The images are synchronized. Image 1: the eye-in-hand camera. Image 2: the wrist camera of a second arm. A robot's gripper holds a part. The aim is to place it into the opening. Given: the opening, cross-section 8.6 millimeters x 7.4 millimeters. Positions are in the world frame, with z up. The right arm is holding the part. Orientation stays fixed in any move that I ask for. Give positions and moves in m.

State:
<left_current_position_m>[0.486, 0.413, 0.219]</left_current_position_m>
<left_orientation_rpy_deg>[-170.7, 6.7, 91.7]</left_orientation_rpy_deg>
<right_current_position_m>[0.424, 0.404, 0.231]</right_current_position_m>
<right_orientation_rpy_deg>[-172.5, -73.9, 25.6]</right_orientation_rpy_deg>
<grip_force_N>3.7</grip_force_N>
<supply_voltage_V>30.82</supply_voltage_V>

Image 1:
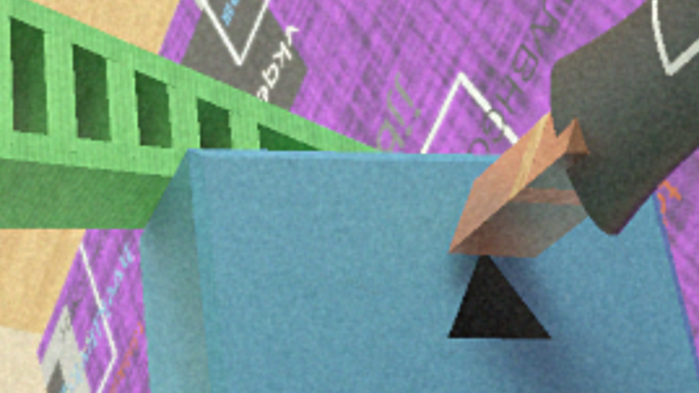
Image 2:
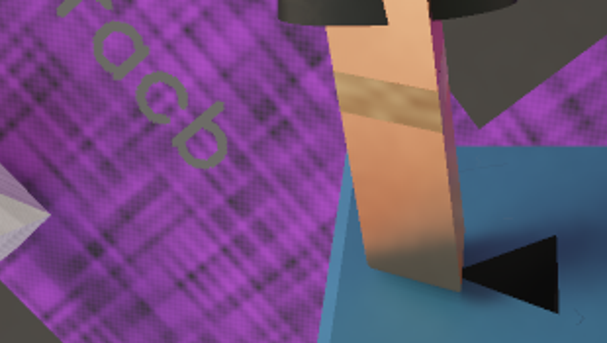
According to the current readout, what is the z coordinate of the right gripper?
0.231
